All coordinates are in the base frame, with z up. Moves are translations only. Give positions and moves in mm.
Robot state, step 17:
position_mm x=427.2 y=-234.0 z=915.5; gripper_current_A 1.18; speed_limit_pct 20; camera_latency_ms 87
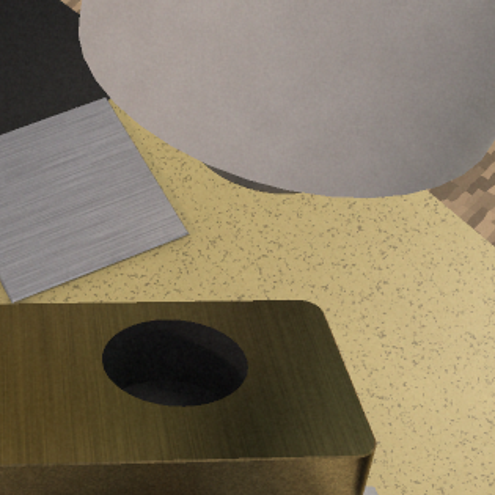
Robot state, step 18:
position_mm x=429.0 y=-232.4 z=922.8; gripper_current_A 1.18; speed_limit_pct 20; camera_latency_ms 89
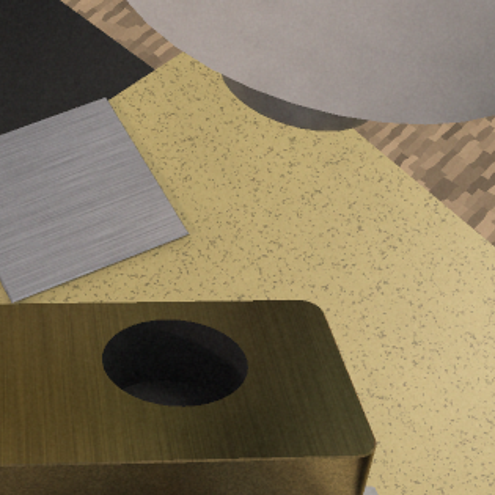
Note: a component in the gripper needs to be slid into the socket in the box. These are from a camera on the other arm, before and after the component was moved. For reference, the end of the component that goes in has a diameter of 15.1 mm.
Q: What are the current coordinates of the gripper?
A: x=429.0 y=-232.4 z=922.8
